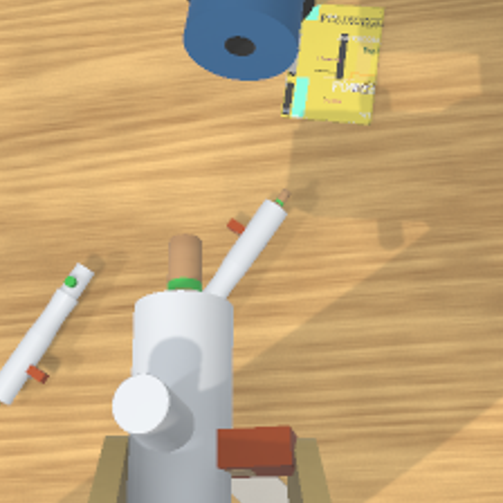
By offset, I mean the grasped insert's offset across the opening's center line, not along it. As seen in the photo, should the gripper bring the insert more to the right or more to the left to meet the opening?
It should bring it more to the right.

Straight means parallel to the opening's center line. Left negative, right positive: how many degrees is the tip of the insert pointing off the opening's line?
-8°

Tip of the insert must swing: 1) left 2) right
2
